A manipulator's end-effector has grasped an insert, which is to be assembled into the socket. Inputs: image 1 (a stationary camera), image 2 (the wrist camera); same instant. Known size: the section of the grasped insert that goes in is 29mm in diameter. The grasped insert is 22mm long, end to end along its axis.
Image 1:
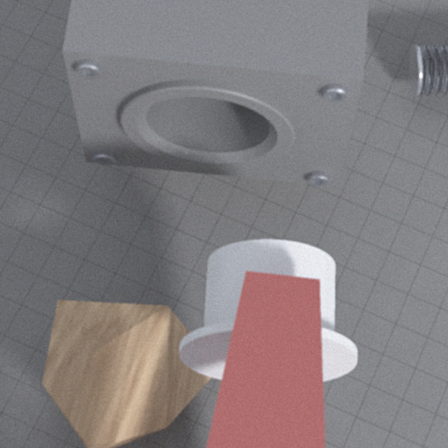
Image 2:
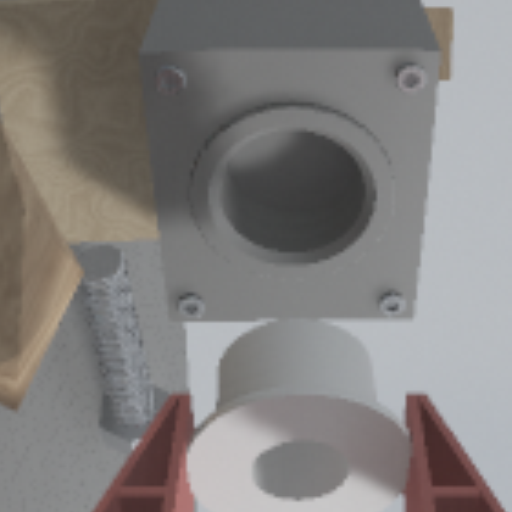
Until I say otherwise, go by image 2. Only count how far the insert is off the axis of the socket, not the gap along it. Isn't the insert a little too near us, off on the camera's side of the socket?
No

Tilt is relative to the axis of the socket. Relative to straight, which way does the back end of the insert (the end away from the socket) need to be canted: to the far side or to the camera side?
Camera side

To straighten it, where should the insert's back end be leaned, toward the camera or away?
It should be leaned toward the camera.

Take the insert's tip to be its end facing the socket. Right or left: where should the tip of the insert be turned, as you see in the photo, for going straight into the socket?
right
